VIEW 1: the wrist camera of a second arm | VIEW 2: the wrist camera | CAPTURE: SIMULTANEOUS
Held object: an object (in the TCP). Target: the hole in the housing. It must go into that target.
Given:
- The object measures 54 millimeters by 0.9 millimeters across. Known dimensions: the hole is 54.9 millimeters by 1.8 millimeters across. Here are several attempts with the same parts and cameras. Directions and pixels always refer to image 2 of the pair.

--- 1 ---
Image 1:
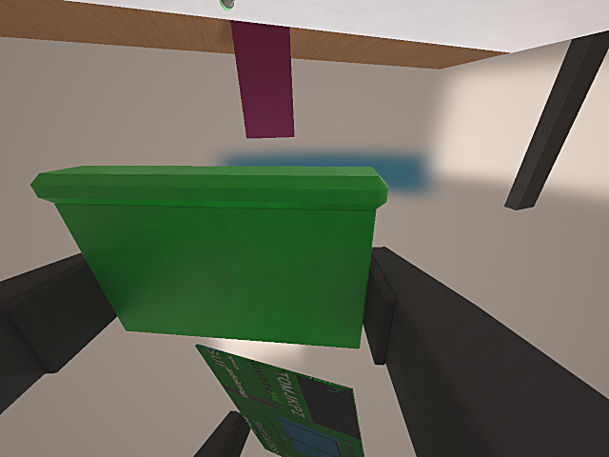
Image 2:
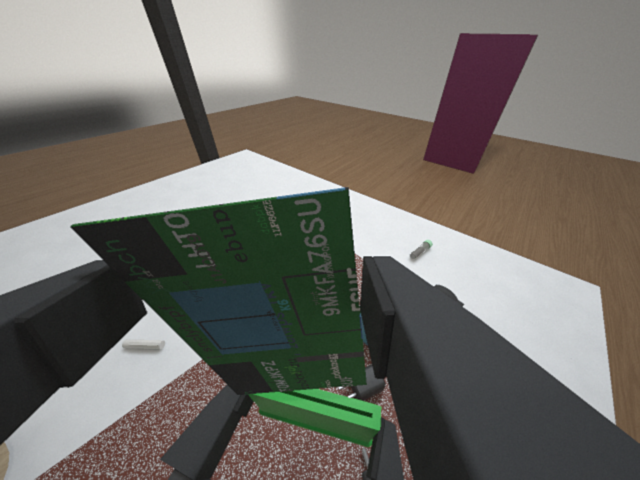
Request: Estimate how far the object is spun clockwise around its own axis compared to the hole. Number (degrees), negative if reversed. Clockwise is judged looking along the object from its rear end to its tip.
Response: -15

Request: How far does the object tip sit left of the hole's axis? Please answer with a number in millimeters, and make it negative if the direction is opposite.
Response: 3.9

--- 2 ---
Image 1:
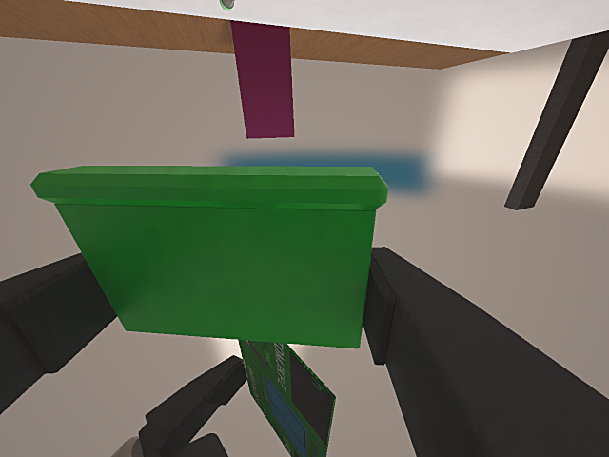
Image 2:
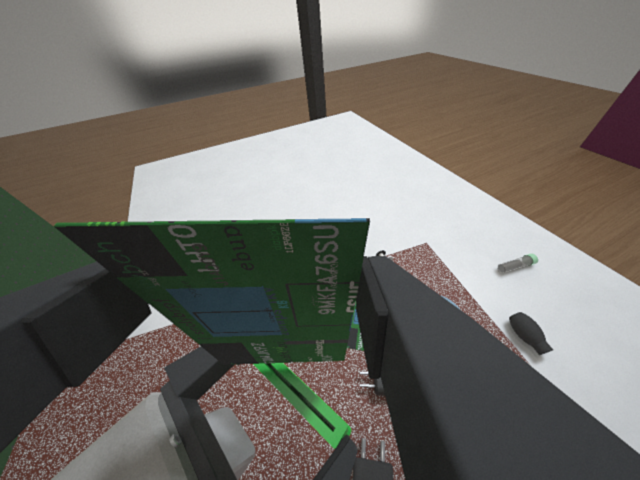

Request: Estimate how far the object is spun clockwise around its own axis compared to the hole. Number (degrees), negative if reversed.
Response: -40
